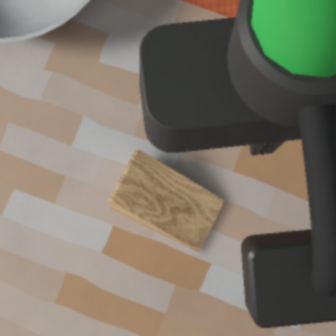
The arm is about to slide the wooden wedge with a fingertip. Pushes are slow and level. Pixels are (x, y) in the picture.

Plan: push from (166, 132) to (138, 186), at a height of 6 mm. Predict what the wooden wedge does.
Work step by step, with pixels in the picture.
In the picture, it goes mostly down.
The center of mass is at (155, 196).
The push's line passes left of the center of mass.
Pushing down, left of the center of mass, turns it counterclockwise.
Answer: It slides, and turns counterclockwise by about 30° (seen from above).
